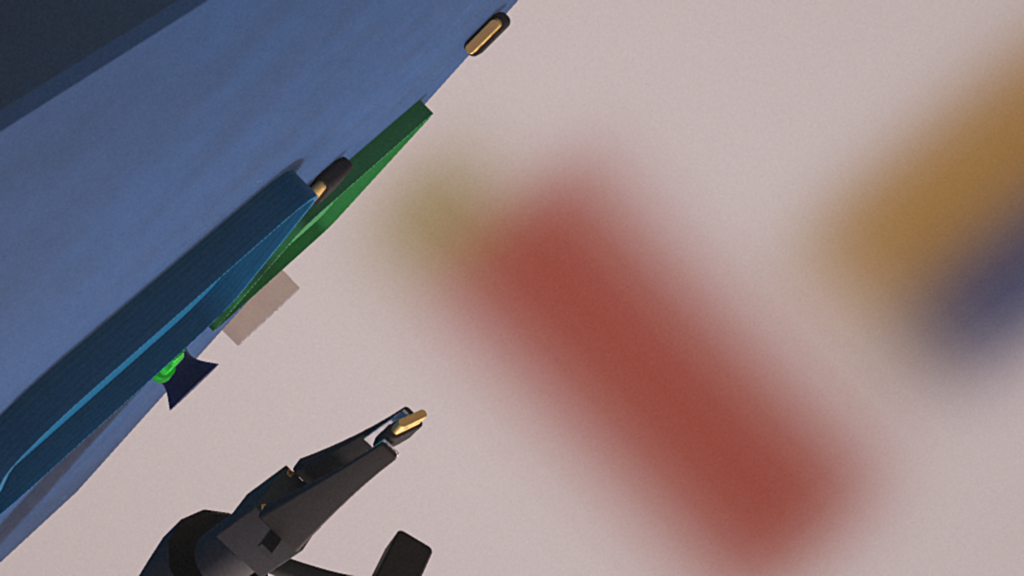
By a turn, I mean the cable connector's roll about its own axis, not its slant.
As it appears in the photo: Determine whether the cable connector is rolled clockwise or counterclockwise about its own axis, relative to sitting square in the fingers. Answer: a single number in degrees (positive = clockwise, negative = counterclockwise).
22

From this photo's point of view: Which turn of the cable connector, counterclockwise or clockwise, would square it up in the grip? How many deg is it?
22° counterclockwise

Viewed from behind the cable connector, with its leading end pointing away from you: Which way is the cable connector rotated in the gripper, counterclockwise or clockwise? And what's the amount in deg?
22° counterclockwise

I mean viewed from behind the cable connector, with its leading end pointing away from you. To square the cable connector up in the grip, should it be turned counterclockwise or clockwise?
Clockwise
